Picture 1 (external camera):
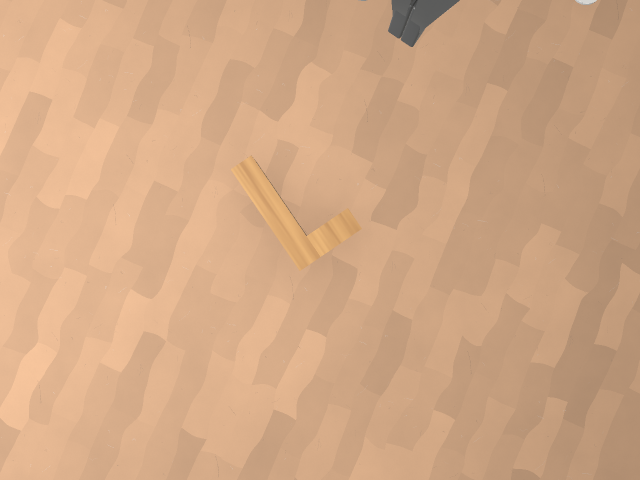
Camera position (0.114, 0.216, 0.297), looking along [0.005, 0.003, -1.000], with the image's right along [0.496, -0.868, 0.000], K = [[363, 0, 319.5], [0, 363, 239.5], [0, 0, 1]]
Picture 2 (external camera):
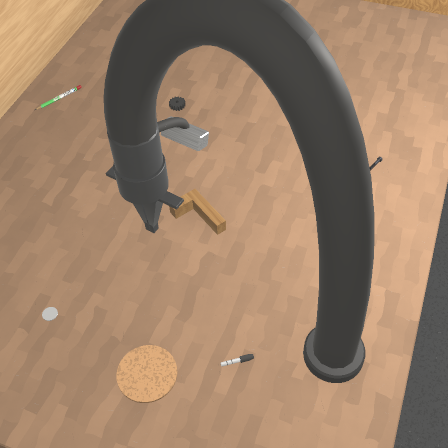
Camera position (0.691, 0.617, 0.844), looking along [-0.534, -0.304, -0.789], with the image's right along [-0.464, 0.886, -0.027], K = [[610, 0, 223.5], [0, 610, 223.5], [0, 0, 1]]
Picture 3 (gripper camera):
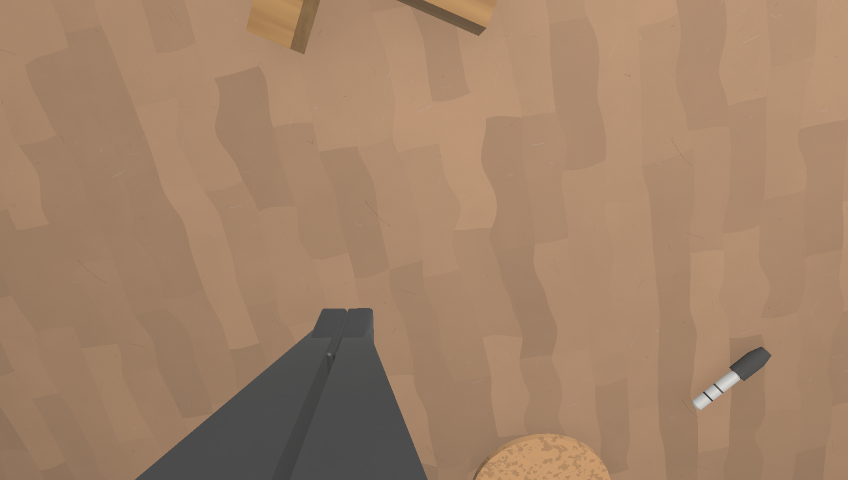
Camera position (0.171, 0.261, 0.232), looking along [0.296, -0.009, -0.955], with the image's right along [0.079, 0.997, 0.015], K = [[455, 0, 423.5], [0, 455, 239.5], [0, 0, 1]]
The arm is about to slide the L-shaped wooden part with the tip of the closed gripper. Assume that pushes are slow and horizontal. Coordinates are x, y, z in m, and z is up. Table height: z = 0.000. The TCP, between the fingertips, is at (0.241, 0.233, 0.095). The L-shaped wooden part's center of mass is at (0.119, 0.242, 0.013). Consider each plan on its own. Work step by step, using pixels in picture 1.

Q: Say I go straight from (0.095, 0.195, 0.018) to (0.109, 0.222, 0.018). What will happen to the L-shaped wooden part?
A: Center of mass: (293, 219)
Path: (330, 276) to (309, 243)
The line of the push goes through the center of mass.
That leaves almost no lever to turn it.
Answer: It slides along with almost no turn.

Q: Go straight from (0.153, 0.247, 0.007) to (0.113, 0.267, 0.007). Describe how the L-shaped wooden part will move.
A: Center of mass: (293, 219)
Path: (310, 179) to (263, 211)
Looking along the push, its line passes 0.020 m right of the center of mass.
Pushing on the right turns it counterclockwise.
Answer: It slides, and turns counterclockwise by about 25° (seen from above).

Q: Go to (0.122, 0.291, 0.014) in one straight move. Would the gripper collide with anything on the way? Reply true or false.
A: Path of the gripper's tip: (406, 30) to (241, 185)
Height above the table: 0.095 m to 0.014 m
After 0.134 m, a finger hits the L-shaped wooden part at (253, 175).
Answer: true

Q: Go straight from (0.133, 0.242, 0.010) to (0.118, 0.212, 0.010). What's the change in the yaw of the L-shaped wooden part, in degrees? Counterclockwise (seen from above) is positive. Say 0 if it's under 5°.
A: Center of mass: (293, 219)
Path: (302, 204) to (326, 239)
Looking along the push, its line passes 0.012 m left of the center of mass.
Pushing on the left turns it clockwise.
Answer: -9
